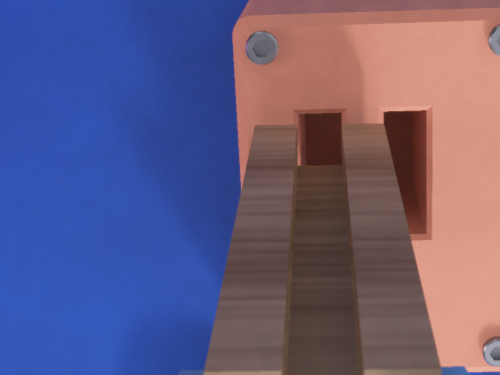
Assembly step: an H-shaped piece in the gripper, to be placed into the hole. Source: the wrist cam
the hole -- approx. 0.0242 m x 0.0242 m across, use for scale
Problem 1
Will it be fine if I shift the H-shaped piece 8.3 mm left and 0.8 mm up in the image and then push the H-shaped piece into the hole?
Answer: Not yet. That move goes the wrong way. Shift the H-shaped piece 8.3 mm right and 0.8 mm up in the image. Then push it straight in.
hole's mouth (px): [363, 176]
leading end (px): [320, 187]
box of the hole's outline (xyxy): [298, 112, 427, 238]
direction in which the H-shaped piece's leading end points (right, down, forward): [-0.01, -0.39, 0.92]
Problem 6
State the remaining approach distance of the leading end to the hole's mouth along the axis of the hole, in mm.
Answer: Unclear when looking along the axis: about 0 to 17 mm. A side view would help.
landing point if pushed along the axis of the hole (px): [320, 180]
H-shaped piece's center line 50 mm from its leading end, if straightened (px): [317, 271]
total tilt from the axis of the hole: 1°
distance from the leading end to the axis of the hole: 8.3 mm
